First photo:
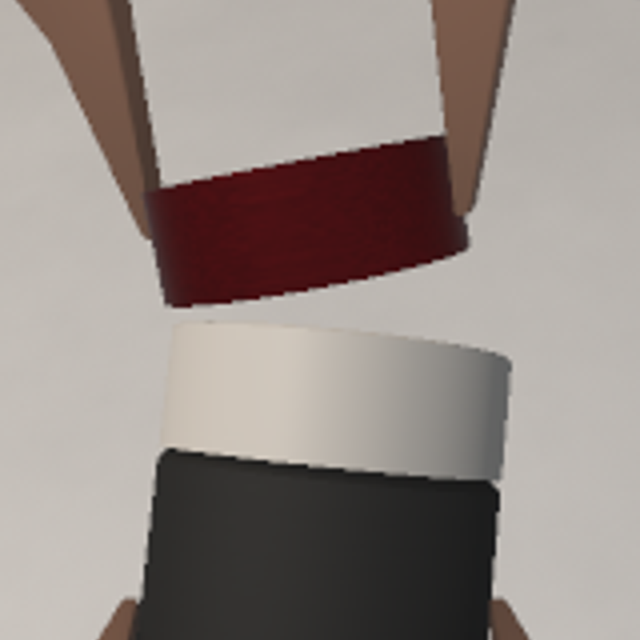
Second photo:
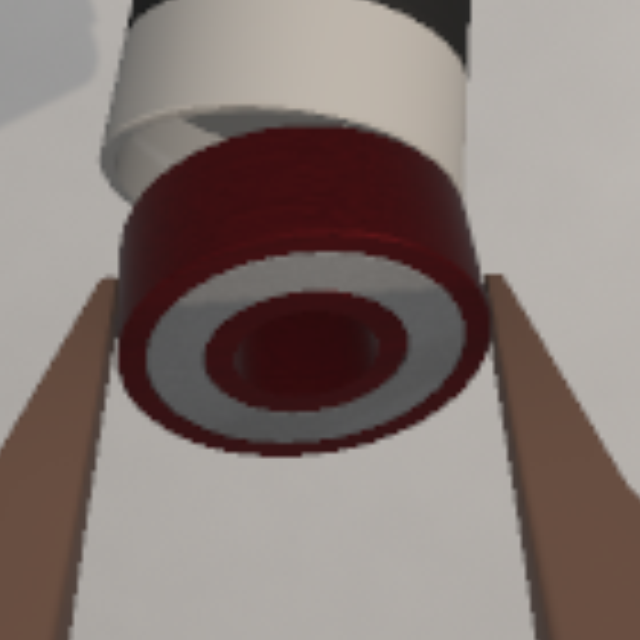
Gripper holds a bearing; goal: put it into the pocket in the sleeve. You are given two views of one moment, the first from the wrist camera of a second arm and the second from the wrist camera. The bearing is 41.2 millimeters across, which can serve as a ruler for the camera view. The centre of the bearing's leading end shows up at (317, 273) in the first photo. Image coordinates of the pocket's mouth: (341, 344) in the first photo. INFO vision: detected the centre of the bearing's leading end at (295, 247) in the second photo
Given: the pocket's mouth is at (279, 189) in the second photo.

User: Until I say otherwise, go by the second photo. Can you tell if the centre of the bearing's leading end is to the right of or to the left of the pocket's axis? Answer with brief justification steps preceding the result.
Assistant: Leading end at (295, 247), pocket at (279, 189)
Gap along the axis ≈ 8.9 mm
Pushed straight in, it lands at (303, 178)
Its miss has a component of 22.2 px right
Scale that way ≈ 8.08 px/mm
Offset = 22.2 / 8.08 = 2.7 mm
Answer: Right
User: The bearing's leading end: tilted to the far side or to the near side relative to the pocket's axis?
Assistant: Far side
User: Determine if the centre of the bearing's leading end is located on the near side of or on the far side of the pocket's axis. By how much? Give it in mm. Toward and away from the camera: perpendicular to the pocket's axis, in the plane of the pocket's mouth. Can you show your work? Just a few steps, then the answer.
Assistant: The second photo: leading end at (295, 247), pocket at (279, 189)
The first photo: leading end at (317, 273), pocket at (341, 344)
Let g be the gap along the axis, d the offset away from the second photo's camera, and s the offset to the right in the second photo
s ≈ 2.7 mm
In the second photo it looks 6.5 mm out along the axis: 0.92 g + 0.39 d = 6.5
In the first photo it looks 9.1 mm out along the axis: 1.0 g - 0.07 d - 0.03 s = 9.1
Solving: g = 8.9 mm, d = -4.3 mm
Answer: Near side, 4.3 mm
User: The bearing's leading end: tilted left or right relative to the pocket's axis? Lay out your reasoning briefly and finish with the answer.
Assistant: Leading end at (295, 247)
10 mm back along its center line: (303, 318)
If it were straight, that would be at (286, 330)
The difference has a component of 14.9 px right
At about 8.83 px/mm, that's 14.9 / 8.83 = 1.7 mm
Its rear end leans asin(1.7 / 10) = 10° that way, so its leading end points left
Answer: Left
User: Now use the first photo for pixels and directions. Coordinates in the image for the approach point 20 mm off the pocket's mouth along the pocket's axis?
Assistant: (356, 199)
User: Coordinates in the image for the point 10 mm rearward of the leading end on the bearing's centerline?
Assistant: (303, 199)
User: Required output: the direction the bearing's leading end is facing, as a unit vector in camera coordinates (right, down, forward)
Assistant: [0.19, 0.97, 0.13]
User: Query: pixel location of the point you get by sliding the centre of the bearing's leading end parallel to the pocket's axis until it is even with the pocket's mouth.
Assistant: (310, 339)
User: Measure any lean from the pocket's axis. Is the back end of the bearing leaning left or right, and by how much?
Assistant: Left, 16°
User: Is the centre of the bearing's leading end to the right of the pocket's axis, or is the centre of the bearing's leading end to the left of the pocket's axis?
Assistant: Left
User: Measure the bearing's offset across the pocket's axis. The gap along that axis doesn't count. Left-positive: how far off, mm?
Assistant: 4.2 mm
